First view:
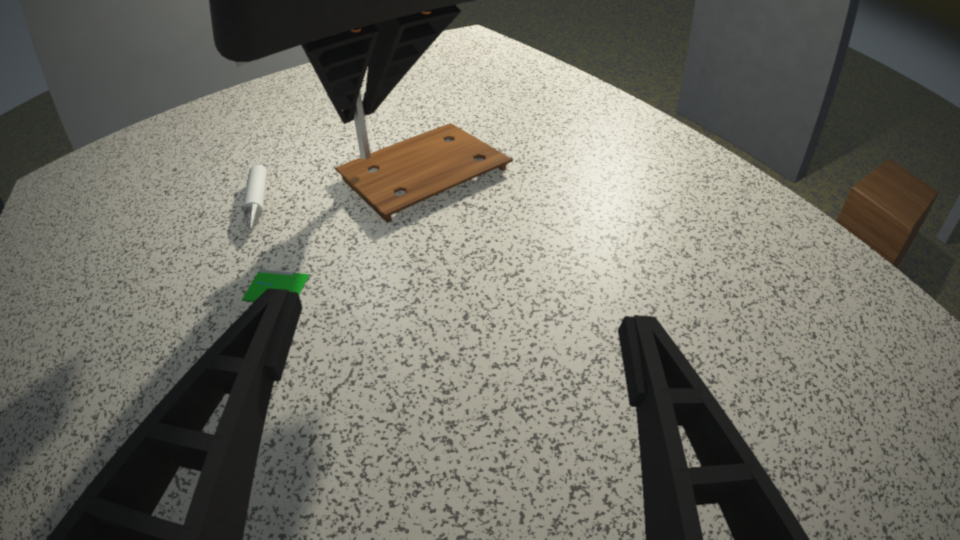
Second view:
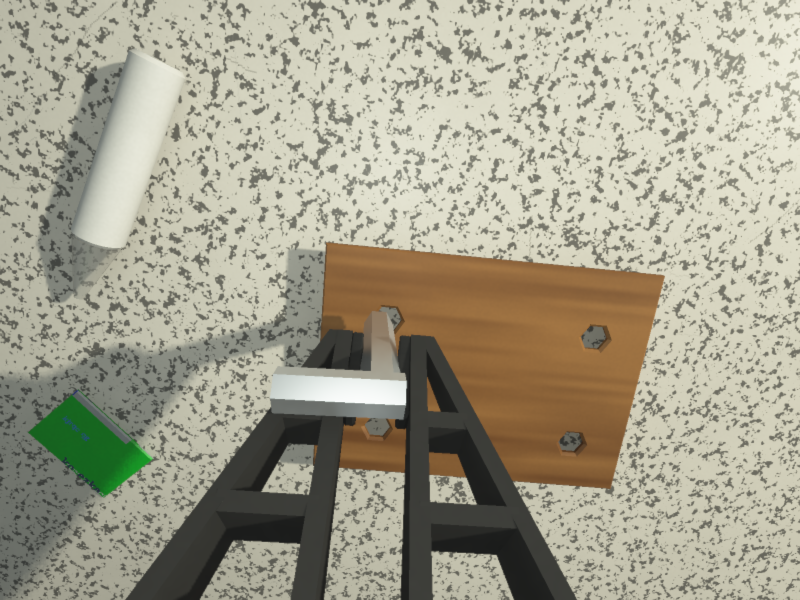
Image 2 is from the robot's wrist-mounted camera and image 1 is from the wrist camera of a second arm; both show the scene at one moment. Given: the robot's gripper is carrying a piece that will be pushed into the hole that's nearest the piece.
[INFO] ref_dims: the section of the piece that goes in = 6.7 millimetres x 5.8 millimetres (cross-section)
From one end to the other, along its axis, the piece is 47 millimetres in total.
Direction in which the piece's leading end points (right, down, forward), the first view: [0.05, 0.78, 0.62]
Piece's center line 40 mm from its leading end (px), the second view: (380, 385)
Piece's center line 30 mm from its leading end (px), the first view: (357, 108)
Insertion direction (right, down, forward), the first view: [0.02, 0.73, 0.69]
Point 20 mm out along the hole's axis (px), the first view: (367, 138)

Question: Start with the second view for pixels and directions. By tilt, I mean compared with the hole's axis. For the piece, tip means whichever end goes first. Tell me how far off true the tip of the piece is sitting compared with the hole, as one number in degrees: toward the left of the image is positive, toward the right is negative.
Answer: 1.9°
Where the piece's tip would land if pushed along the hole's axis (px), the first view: (368, 169)
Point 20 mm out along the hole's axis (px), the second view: (386, 349)
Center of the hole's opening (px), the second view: (387, 320)

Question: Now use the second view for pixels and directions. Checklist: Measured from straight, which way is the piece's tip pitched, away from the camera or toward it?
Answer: The tip is pitched 4.7° away from the camera.

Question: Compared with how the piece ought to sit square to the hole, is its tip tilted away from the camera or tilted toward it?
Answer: Away from the camera
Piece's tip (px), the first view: (366, 157)
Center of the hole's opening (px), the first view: (372, 168)
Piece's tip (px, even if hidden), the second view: (378, 323)
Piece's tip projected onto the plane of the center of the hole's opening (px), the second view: (379, 313)

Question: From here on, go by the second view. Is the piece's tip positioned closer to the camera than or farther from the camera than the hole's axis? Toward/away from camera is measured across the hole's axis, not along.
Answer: Closer

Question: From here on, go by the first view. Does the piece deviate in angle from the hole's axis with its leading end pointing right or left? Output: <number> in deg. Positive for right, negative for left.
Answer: +0.2
